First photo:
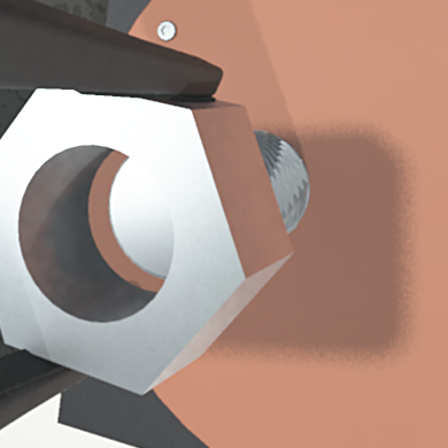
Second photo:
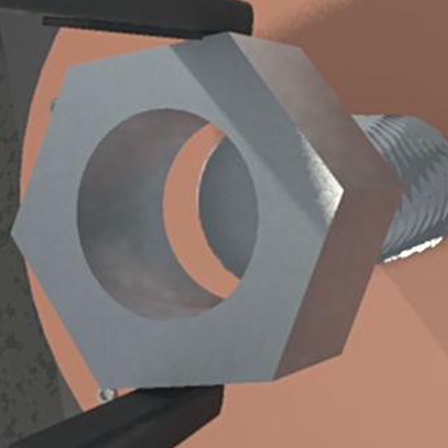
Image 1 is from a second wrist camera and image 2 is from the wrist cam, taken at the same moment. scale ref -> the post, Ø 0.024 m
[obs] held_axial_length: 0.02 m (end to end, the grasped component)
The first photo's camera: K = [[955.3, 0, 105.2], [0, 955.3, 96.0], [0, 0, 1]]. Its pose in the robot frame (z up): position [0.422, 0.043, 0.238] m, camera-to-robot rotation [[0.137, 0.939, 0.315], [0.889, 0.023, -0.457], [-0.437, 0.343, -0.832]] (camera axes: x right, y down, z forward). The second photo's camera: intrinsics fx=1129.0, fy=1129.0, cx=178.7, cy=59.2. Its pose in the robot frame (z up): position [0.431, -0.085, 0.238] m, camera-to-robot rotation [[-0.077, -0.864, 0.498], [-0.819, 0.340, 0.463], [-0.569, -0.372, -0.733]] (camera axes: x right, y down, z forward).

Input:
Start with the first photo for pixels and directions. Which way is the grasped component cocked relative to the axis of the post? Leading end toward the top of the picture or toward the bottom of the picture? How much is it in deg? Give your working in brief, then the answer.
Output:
Leading end at (156, 213)
20 mm back along its center line: (93, 232)
If it were straight, that would be at (101, 229)
The difference has a component of 1.0 px toward the bottom of the picture
At about 7.44 px/mm, that's 1.0 / 7.44 = 0.1 mm
Its rear end leans asin(0.1 / 20) = 0° that way
Final answer: 0°
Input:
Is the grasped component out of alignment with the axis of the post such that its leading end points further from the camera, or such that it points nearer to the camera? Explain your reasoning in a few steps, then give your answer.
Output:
If it were straight, the grasped component would be seen about 23° from end-on
It's seen about 27° from end-on
Its rear end leans 27 - 23 = 4° further from the camera, so its leading end points nearer to the camera
Final answer: nearer
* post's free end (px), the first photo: (172, 209)
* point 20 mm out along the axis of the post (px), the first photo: (121, 224)
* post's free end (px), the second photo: (266, 204)
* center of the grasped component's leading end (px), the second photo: (243, 207)
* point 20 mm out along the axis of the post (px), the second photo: (187, 216)
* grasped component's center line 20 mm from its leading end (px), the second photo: (165, 213)
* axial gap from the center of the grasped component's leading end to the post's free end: 6.5 mm
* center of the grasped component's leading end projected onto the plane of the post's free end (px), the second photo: (266, 204)
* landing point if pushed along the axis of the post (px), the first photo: (171, 209)
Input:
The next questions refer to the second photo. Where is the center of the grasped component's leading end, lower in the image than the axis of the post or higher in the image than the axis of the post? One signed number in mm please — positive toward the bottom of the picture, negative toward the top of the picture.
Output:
0.0
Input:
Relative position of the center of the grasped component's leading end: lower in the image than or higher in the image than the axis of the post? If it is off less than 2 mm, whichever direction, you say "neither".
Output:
neither
